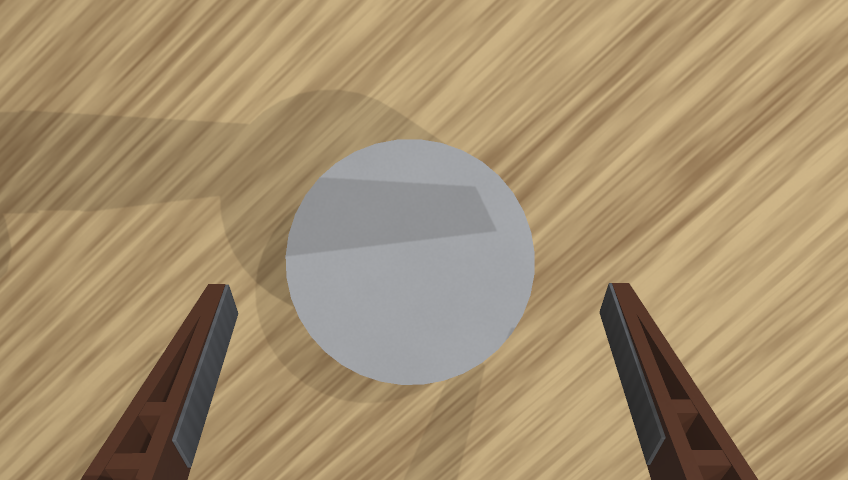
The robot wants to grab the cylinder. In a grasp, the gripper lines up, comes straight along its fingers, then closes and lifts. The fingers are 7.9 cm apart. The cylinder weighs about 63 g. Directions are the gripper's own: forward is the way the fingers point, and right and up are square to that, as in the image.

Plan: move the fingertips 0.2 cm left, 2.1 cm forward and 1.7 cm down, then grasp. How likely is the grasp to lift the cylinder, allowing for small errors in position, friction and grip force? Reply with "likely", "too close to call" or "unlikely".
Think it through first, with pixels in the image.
Open fingertips: (261, 283) and (563, 282)
Their height above the table: 2.0 cm
Way in: clear.
The fingers overlap it by 0.5 cm from their tips.
Width at the pads: 6.3 cm
Once gripped, the pads press on it about 15° from head-on.
Weight: about 63 g
Center of mass: (411, 258)
The pads can hold that.
Answer: likely

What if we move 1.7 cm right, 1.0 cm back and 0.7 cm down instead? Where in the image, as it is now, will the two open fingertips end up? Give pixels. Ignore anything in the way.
(309, 355) and (687, 354)

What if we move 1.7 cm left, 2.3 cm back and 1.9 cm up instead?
(66, 328) and (556, 326)

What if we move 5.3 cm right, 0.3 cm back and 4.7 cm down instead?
(471, 424) and (766, 422)

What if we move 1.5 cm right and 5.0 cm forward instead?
(330, 164) and (613, 164)

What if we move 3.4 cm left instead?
(75, 299) and (446, 298)
